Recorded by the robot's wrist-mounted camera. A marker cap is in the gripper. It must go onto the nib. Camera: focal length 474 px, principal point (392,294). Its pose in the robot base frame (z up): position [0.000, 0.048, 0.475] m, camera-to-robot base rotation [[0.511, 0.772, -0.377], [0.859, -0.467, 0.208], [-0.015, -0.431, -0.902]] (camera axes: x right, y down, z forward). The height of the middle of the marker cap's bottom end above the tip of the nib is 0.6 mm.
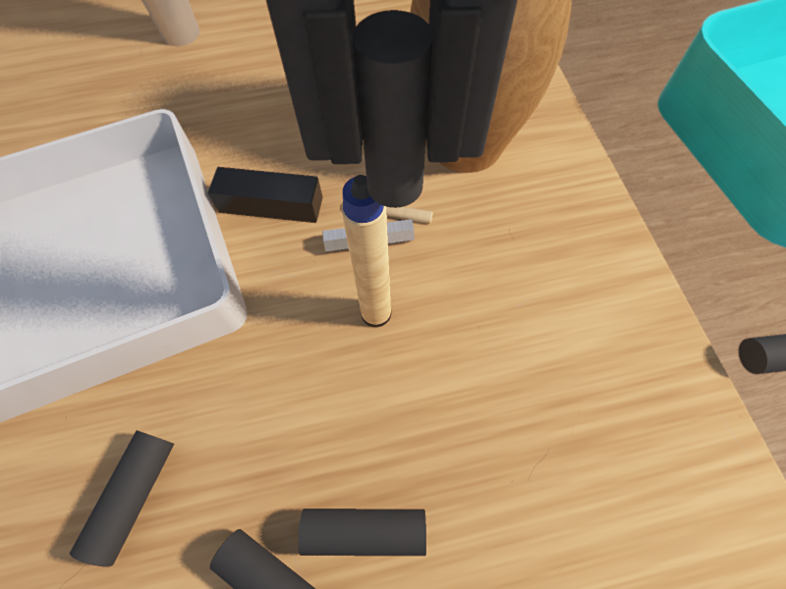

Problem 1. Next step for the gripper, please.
Move the marker cap 11 mm left and 4 mm farther from the camera. Then push it straight on.

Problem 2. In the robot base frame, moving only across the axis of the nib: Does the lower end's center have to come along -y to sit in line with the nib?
Yes

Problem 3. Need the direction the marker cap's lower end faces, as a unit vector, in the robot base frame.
[0.00, 0.00, -1.00]

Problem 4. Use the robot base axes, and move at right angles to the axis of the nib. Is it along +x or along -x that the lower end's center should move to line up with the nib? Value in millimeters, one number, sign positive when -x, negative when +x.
8

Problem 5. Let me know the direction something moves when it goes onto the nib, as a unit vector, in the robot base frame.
[0.00, 0.00, -1.00]

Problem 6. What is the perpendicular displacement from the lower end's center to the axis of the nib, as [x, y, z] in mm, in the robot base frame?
[-8.1, -8.0, 0.0]

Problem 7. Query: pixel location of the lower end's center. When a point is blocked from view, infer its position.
(395,185)

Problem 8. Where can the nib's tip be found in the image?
(360,179)

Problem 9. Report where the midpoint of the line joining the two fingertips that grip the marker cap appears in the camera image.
(394,130)

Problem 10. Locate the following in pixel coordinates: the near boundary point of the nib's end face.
(360,185)

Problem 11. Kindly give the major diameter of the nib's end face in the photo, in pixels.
13

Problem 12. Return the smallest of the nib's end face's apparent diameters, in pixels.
10

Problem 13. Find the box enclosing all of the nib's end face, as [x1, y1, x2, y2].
[353, 174, 366, 185]

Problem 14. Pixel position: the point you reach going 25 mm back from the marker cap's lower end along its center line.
(394,125)

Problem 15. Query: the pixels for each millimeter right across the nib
3.2

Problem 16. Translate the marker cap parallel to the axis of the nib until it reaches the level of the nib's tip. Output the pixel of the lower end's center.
(395,186)

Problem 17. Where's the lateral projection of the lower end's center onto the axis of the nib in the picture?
(360,178)

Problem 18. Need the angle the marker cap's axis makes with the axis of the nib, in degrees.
0.0
